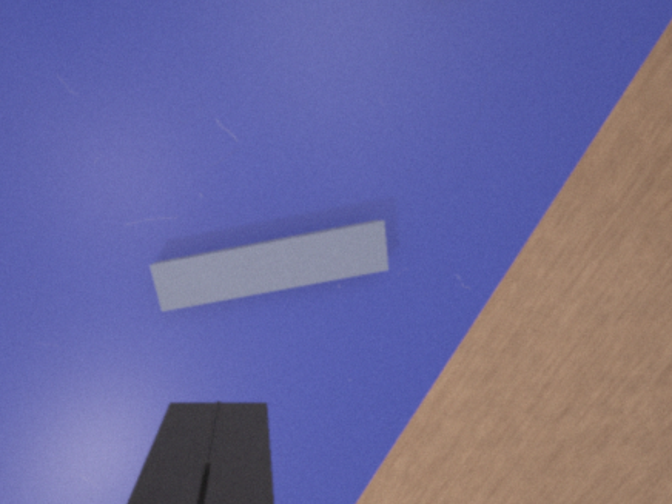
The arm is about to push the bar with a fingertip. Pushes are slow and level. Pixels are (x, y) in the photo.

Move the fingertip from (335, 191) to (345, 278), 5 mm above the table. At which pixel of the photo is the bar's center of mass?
(268, 265)

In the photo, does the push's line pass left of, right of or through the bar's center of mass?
Right of it

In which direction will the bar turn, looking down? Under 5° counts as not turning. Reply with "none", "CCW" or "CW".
CW
